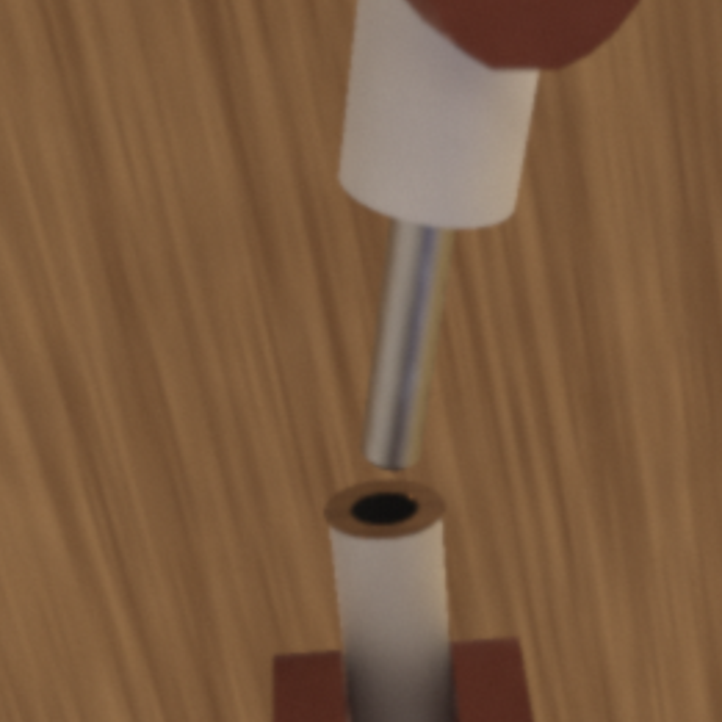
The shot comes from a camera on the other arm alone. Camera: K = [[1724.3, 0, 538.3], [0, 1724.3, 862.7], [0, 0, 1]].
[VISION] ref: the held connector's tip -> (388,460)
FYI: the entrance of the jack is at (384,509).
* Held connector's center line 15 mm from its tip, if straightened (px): (370,232)
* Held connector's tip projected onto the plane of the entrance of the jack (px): (392,497)

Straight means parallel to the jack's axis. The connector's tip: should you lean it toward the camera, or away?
toward
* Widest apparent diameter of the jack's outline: 69 px
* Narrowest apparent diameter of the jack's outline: 34 px
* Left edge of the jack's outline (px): (350,511)

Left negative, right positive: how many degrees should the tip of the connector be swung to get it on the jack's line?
11°

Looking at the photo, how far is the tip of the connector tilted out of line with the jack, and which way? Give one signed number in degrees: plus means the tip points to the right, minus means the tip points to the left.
-11°
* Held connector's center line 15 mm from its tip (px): (420,239)
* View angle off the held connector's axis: 61 degrees

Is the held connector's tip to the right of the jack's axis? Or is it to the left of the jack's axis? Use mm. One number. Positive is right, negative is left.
0.5

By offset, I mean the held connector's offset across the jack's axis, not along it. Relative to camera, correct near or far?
Near

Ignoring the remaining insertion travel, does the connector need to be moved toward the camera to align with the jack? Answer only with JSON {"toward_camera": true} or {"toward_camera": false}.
{"toward_camera": true}
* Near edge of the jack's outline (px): (386,526)
